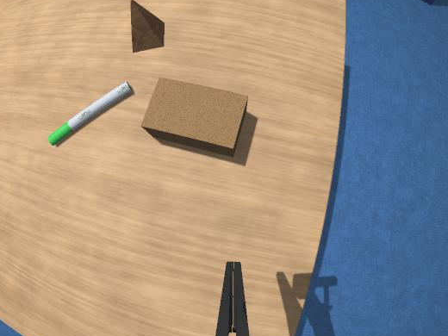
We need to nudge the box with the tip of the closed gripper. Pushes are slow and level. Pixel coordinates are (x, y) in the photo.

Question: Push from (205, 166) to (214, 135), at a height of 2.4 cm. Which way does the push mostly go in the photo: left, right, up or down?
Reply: up

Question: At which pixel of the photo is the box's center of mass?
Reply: (196, 117)

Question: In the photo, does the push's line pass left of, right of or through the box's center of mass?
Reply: Right of it

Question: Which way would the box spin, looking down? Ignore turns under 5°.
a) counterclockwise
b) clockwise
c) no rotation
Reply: a
